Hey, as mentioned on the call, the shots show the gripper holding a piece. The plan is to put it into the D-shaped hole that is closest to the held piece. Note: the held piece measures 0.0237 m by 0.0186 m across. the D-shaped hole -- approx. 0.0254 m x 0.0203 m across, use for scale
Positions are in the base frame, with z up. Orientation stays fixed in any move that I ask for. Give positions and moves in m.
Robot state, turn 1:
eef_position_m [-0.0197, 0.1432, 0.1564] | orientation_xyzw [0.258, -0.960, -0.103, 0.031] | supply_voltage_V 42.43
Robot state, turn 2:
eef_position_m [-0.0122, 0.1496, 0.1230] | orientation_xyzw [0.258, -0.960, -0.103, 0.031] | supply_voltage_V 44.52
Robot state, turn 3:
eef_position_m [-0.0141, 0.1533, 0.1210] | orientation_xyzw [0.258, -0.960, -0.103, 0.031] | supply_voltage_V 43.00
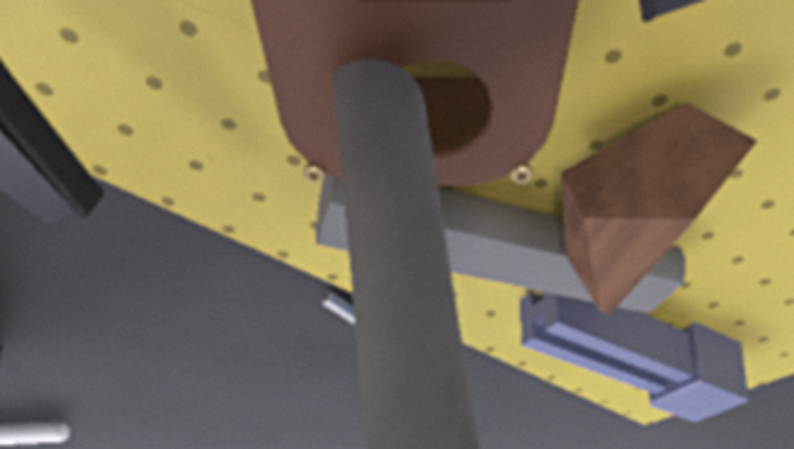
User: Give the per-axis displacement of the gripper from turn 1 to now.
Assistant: [0.0056, 0.0101, -0.0354]

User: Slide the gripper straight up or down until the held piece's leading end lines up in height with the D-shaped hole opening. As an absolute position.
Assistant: [-0.0141, 0.1533, 0.1188]
